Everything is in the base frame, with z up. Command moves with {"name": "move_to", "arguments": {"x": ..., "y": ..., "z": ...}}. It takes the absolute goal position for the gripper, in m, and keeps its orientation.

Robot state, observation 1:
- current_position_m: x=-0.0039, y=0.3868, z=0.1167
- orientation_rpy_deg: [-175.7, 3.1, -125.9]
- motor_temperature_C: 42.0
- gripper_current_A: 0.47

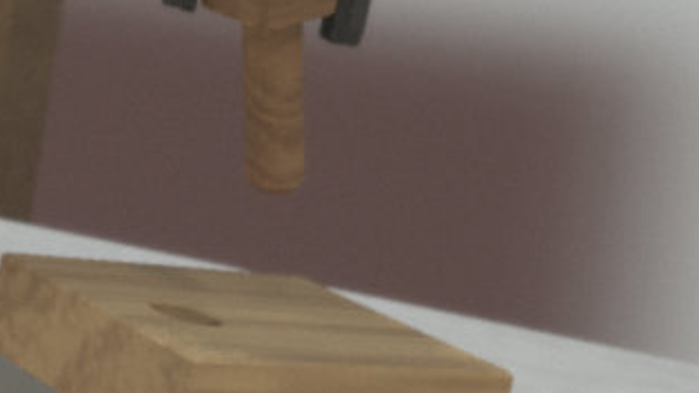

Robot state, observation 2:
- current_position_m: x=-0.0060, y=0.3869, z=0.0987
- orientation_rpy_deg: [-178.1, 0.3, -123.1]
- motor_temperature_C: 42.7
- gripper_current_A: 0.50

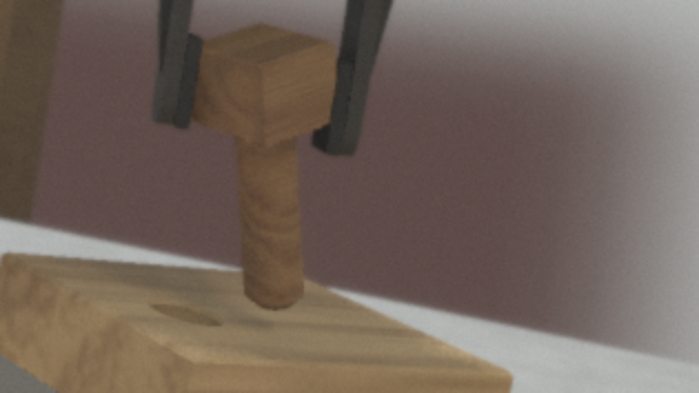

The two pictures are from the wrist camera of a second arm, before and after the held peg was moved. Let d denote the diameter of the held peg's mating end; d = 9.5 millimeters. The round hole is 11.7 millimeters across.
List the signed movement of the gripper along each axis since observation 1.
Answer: x=-0.0021, y=0.0001, z=-0.0180
